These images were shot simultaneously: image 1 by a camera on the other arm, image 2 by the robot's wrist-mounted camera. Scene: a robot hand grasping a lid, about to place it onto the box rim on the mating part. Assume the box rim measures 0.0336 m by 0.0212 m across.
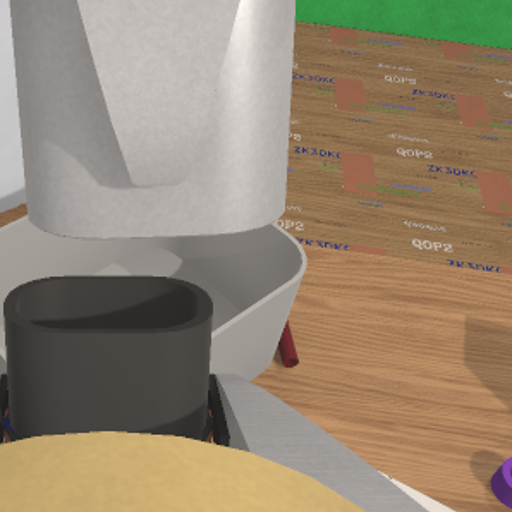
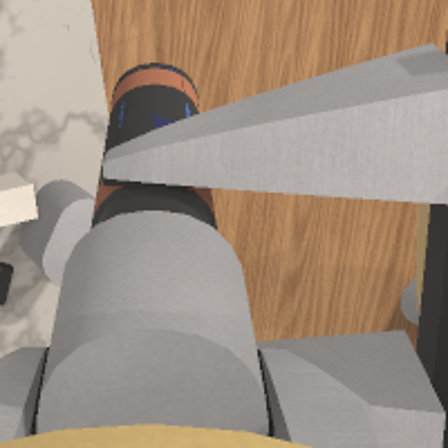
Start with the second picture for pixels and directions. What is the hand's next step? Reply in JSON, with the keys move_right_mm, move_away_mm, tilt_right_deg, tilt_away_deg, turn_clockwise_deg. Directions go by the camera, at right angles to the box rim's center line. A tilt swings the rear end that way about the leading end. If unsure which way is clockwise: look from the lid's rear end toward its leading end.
{"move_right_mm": 0.1, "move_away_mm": 7.1, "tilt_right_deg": 0, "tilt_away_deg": -2, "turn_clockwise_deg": 0}
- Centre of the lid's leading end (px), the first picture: (154, 207)
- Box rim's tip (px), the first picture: (108, 302)
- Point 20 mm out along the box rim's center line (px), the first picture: (108, 182)
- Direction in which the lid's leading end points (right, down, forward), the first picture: [0.04, 0.92, 0.40]
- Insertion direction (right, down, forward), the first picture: [0.00, 0.92, 0.39]
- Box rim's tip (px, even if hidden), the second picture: (153, 325)
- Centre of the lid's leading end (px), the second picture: (152, 331)
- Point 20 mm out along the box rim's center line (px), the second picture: (152, 388)
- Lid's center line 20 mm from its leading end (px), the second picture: (152, 409)
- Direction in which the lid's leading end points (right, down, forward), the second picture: [0.02, -0.36, 0.93]
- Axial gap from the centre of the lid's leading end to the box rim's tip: 16.0 mm
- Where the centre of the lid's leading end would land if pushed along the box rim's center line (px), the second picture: (153, 286)
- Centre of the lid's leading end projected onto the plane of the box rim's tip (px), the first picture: (152, 302)
